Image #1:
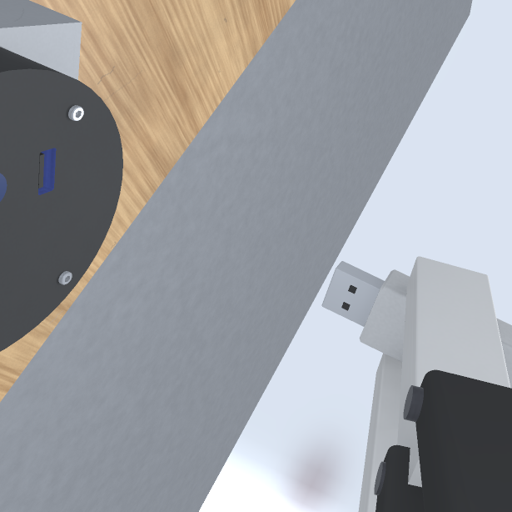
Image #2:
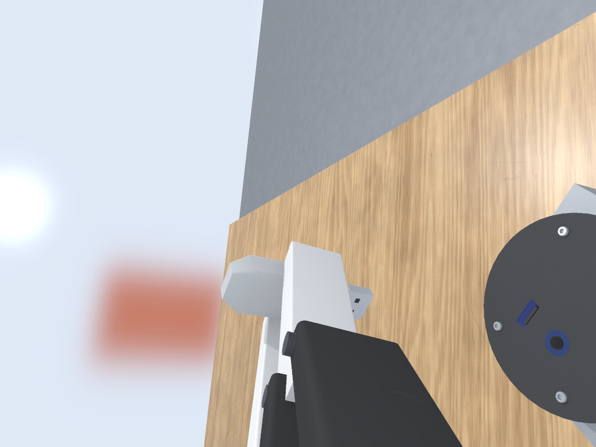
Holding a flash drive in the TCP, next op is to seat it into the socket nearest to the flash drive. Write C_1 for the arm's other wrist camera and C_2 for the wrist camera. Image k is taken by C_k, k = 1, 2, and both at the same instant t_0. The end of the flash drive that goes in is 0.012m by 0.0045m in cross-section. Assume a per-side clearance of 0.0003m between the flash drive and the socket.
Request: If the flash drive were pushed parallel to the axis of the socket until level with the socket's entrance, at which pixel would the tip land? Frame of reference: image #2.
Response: (521, 318)
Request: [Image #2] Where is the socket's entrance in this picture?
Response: (527, 313)
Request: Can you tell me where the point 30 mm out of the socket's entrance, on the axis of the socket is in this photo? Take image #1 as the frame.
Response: (147, 216)
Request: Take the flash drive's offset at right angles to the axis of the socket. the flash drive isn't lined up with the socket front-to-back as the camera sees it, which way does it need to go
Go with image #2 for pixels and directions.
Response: forward, toward the camera
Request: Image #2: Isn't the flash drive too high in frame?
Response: No
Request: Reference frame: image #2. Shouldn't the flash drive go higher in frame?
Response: Yes
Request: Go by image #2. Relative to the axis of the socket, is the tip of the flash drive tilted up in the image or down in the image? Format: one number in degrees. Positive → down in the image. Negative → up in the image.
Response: 3.9
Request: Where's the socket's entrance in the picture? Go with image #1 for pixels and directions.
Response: (47, 171)
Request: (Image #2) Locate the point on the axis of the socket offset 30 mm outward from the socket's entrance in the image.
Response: (475, 309)
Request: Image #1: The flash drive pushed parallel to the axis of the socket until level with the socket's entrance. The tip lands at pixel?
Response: (51, 158)
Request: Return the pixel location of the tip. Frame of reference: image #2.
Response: (365, 304)
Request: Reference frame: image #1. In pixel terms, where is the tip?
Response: (331, 283)
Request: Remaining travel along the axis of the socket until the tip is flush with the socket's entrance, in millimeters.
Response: 80.9 mm
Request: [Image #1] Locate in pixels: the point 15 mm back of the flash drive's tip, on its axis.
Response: (386, 309)
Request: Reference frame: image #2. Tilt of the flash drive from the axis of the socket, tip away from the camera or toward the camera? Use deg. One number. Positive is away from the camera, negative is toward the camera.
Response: 0.6
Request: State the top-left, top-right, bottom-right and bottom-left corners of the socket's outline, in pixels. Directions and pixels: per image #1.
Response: (39, 152), (56, 147), (53, 189), (38, 195)
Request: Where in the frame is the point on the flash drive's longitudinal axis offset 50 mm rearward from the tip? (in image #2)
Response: (236, 282)
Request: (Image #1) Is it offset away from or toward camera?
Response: Toward
